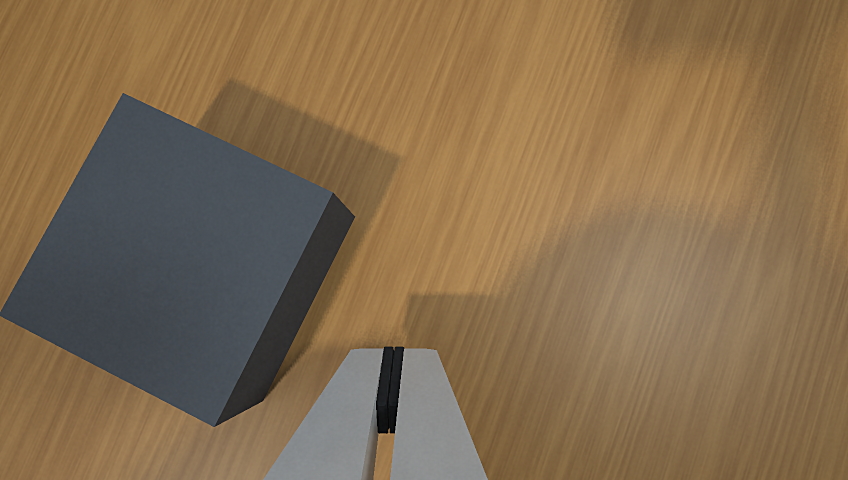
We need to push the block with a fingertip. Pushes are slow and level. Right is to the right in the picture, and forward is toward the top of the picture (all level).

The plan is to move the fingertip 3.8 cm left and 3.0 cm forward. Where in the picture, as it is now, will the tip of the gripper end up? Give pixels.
(236, 234)

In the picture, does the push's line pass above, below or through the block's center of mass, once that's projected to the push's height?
Above it

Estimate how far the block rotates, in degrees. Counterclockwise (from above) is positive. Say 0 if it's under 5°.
14
